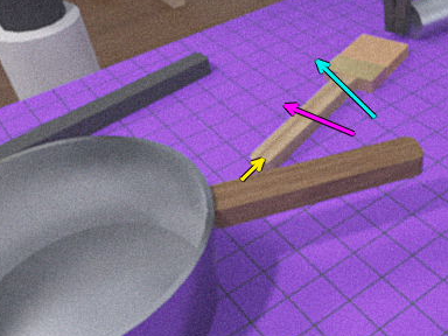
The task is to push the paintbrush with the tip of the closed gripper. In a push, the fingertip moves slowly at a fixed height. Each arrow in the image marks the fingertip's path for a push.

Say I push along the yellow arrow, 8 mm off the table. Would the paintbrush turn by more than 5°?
No
